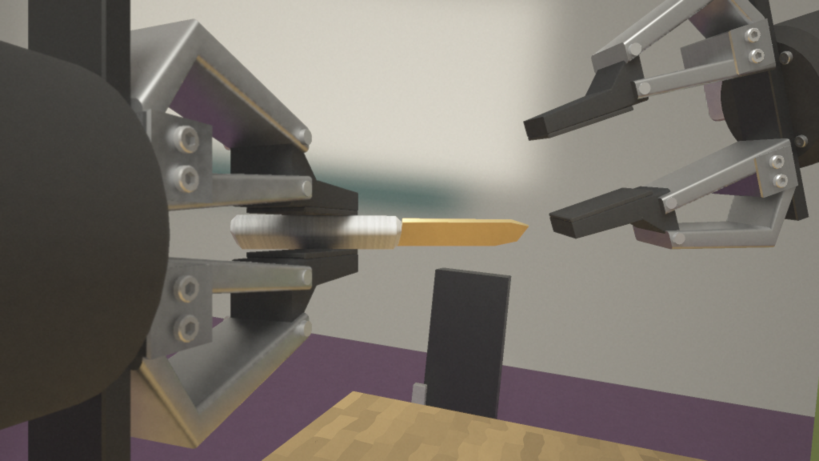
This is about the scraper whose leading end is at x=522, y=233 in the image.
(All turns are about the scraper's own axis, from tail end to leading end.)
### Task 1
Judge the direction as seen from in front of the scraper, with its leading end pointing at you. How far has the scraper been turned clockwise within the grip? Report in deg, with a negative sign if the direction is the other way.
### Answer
24.4

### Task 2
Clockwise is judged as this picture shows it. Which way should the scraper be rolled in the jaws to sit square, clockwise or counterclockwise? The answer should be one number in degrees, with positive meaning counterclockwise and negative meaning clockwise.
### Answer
-24.4

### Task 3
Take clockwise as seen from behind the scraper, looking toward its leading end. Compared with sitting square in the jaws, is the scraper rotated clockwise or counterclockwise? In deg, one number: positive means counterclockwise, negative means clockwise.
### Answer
24.4
